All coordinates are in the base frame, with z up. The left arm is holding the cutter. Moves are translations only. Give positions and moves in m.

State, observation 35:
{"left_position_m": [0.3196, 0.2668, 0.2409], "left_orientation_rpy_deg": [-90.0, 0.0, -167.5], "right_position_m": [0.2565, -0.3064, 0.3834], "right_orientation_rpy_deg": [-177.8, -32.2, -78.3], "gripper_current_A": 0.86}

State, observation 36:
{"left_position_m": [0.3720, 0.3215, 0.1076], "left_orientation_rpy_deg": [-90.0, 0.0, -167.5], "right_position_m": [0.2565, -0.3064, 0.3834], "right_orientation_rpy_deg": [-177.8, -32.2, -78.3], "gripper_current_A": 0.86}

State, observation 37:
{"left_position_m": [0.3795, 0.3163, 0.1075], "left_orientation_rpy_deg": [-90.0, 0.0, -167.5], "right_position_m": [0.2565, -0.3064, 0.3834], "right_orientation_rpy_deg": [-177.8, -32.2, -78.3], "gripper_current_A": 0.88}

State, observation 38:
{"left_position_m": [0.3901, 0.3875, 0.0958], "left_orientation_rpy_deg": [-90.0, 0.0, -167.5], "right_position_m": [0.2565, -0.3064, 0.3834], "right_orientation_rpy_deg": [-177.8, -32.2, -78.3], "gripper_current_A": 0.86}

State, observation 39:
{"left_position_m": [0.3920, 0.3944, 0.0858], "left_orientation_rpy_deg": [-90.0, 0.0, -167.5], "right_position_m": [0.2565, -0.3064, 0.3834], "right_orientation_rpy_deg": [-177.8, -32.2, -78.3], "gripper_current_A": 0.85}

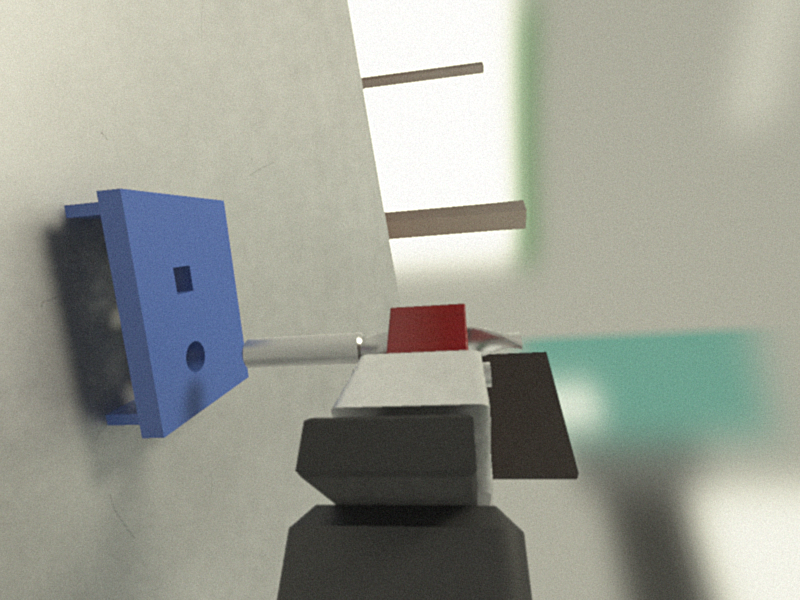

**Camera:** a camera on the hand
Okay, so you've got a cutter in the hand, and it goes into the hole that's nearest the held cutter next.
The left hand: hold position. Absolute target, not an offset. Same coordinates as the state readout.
[0.3920, 0.3944, 0.0858]
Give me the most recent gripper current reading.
0.85 A
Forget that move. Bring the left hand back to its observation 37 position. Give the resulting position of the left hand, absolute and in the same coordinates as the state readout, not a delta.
[0.3795, 0.3163, 0.1075]
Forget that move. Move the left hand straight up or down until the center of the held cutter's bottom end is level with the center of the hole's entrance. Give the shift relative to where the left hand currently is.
[0.0000, 0.0000, -0.0156]
